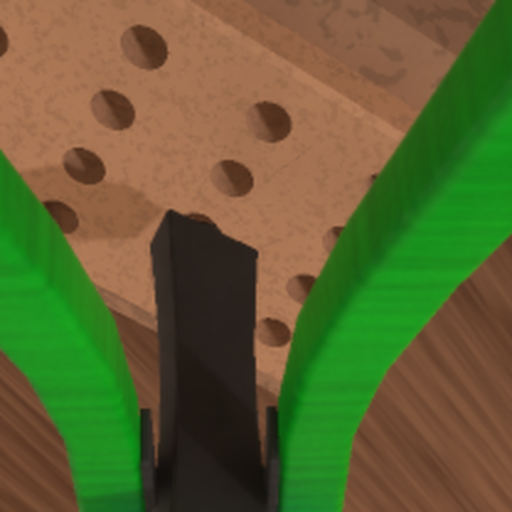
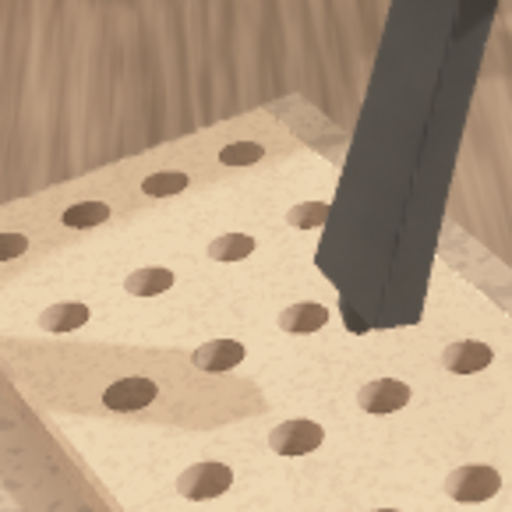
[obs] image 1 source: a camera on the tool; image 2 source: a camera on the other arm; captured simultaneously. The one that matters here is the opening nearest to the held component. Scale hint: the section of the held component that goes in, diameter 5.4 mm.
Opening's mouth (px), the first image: (231, 178)
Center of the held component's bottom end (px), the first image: (203, 230)
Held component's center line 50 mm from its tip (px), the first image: (210, 466)
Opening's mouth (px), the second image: (383, 396)
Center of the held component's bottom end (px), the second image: (356, 327)
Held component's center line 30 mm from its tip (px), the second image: (421, 83)
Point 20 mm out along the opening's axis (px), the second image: (363, 249)
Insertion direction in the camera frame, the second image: [0.04, 0.79, 0.61]
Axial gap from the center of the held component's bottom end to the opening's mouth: 0.96 cm
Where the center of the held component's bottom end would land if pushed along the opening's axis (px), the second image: (366, 395)
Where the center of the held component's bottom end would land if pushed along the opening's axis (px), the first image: (219, 181)
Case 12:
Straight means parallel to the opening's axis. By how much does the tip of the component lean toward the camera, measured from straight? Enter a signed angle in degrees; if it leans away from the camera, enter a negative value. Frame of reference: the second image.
2°
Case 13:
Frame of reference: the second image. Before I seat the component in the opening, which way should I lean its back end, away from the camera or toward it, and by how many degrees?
Toward the camera, by 2 degrees.
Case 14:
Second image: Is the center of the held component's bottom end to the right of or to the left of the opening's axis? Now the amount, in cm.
Left, 0.19 cm
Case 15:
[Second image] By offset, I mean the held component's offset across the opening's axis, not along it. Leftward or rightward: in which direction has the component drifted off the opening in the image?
Leftward
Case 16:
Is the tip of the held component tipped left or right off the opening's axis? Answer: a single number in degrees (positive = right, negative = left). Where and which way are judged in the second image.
-19
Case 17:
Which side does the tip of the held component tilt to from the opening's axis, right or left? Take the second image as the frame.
Left
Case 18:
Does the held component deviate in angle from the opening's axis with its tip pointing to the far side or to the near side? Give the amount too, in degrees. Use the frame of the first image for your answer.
Far side, 17 degrees
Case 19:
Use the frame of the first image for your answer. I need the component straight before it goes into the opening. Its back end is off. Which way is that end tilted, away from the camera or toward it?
Toward the camera.
